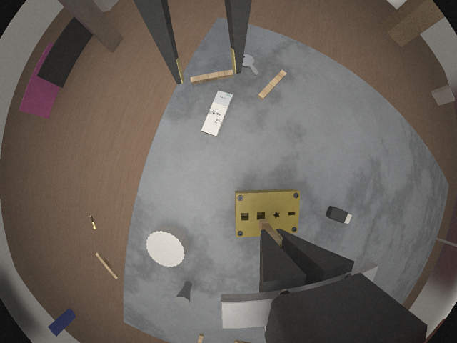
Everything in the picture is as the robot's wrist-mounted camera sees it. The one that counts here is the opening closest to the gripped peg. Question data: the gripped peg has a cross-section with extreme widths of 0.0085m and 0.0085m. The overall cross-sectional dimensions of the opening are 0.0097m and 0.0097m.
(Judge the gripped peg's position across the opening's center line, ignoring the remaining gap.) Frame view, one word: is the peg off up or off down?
down
